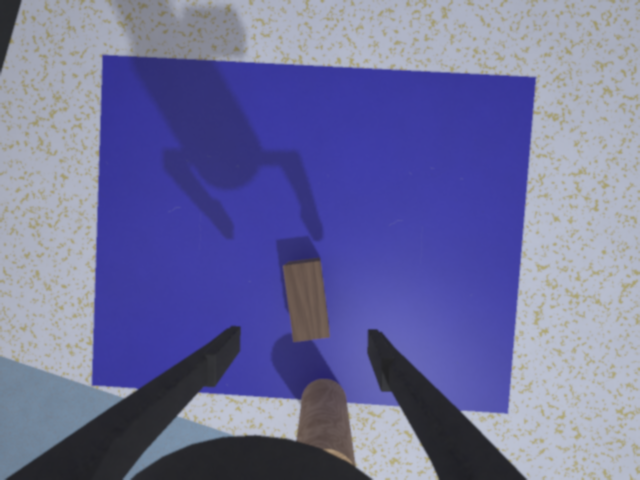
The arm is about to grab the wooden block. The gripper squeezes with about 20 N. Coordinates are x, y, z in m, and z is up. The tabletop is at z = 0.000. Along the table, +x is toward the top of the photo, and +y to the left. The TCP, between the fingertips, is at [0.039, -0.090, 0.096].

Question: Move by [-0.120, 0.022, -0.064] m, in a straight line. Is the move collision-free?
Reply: No.

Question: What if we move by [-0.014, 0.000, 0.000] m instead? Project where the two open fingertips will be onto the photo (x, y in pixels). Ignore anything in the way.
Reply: [241, 362] and [366, 365]

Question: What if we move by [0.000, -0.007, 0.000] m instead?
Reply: [253, 338] and [380, 341]
